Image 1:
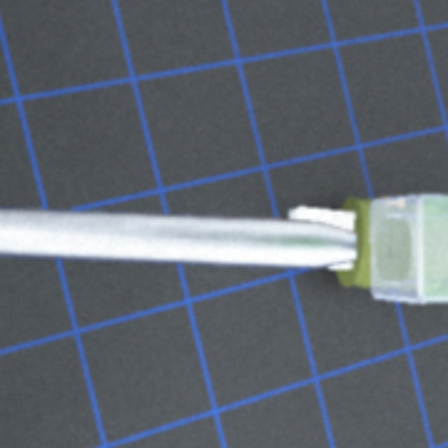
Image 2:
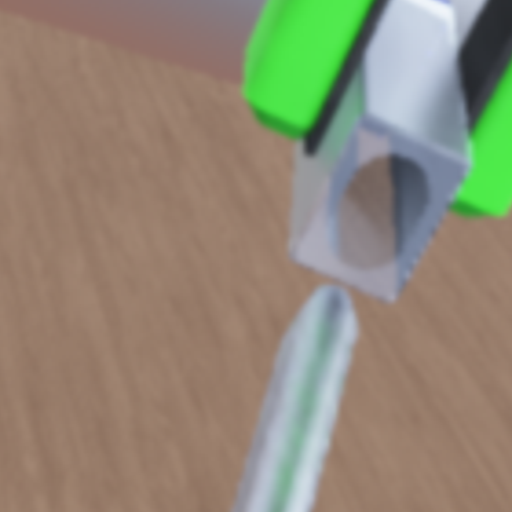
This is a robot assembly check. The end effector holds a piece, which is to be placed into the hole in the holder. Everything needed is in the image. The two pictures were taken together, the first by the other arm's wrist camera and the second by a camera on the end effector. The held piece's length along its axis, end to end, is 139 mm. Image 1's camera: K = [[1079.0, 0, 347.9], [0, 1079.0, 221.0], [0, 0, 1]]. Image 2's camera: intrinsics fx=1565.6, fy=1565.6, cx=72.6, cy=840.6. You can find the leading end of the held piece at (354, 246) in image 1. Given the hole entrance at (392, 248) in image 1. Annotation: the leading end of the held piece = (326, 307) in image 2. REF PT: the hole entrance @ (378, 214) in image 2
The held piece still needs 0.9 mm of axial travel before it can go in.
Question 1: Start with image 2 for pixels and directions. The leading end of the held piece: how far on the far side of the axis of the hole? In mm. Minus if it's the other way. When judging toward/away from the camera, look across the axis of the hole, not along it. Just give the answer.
7

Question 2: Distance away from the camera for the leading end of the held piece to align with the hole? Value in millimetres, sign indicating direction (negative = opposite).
-7

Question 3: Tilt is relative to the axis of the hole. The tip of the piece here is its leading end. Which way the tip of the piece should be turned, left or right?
It should be turned to the left.

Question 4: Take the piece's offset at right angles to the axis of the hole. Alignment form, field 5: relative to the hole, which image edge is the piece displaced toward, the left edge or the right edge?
Left edge

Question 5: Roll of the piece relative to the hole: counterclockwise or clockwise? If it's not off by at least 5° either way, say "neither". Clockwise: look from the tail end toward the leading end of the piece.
neither

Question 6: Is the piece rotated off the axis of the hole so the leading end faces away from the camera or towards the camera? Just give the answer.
towards

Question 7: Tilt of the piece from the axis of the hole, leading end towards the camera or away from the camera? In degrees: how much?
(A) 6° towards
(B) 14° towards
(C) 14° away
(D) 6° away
B
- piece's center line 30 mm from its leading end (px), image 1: (70, 235)
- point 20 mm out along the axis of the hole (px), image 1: (192, 250)
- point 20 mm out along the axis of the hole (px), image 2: (381, 331)
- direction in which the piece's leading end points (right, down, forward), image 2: [0.26, -0.85, 0.46]
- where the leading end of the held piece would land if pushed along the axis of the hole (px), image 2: (326, 302)
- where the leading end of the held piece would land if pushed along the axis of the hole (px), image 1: (362, 246)

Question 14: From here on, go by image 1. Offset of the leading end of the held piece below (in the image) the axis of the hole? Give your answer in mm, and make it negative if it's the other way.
0
